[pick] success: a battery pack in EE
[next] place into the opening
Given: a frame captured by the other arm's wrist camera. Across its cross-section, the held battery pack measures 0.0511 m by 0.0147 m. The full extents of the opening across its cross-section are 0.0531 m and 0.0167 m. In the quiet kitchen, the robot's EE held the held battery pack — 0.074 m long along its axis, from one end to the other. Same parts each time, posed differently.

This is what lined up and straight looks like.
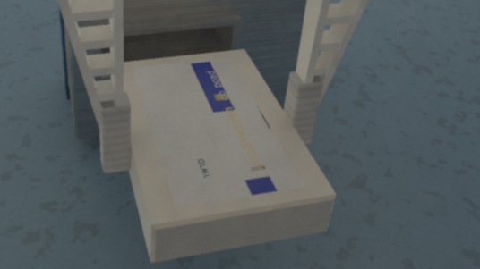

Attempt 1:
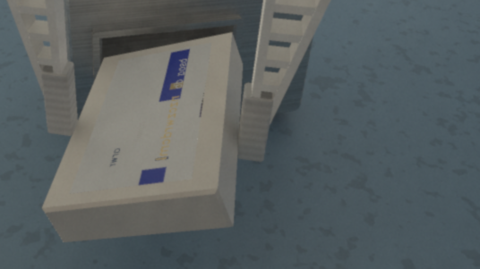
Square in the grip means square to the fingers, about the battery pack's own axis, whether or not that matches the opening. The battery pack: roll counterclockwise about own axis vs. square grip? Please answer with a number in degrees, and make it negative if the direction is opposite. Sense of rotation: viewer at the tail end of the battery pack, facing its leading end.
21

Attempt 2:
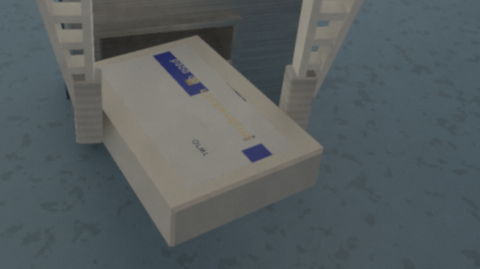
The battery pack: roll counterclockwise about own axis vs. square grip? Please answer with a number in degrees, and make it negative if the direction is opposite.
1

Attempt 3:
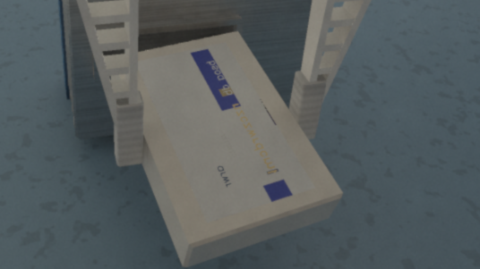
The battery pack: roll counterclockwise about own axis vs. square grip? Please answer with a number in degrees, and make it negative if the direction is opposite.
-1
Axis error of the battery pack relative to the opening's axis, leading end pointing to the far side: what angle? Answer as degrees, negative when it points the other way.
-16

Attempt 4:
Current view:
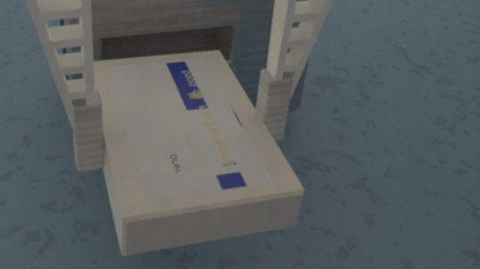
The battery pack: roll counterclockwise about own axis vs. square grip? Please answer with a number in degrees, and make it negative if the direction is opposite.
-2
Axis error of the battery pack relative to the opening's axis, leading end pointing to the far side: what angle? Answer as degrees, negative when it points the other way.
0

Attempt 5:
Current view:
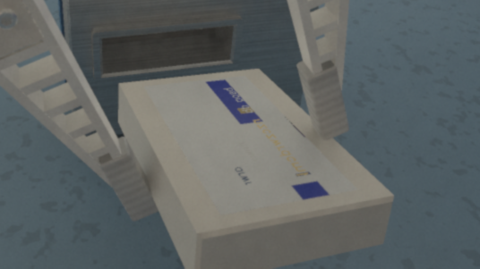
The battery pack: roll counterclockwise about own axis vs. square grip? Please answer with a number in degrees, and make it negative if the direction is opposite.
-24
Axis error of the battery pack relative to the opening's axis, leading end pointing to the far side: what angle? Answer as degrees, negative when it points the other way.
7
